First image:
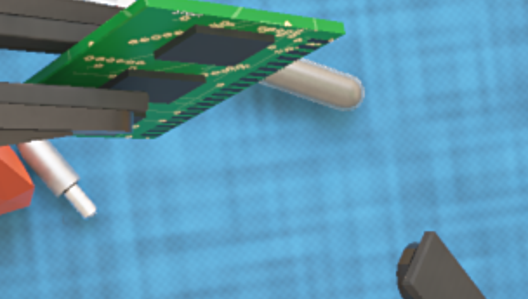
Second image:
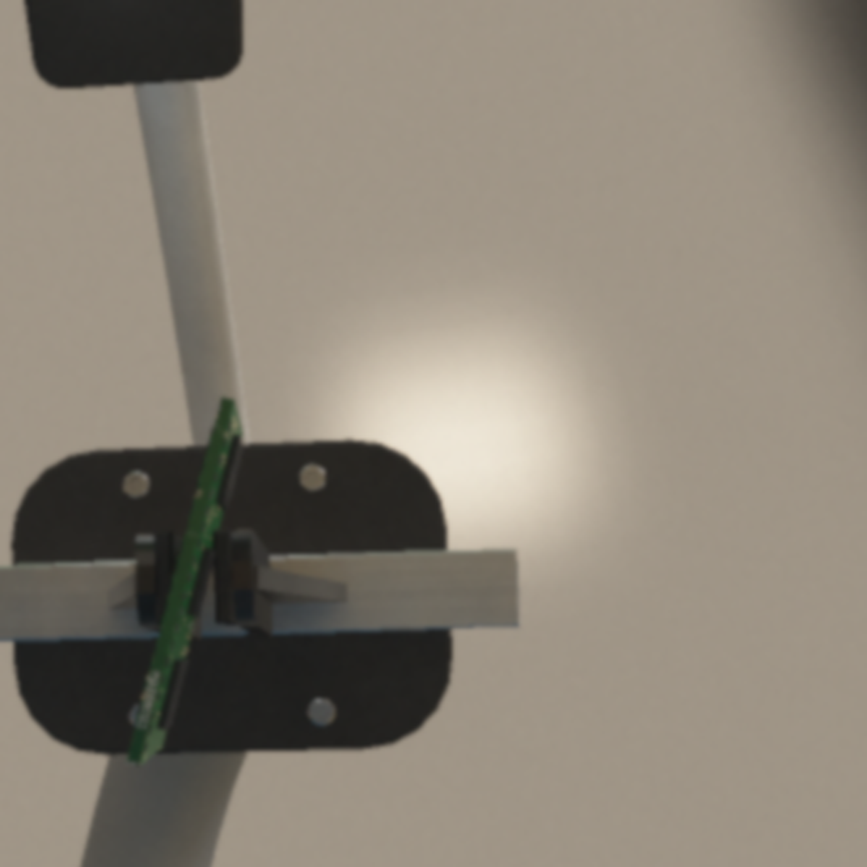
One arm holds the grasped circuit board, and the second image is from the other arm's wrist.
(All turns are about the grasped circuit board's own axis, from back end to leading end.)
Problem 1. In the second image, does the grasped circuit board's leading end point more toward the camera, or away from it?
Toward
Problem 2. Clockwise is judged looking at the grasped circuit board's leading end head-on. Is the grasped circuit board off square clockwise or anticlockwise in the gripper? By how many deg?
16 degrees clockwise
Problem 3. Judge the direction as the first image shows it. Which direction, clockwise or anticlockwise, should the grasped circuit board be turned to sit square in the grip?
Clockwise
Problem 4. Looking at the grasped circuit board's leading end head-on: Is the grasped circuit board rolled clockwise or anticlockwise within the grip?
Clockwise
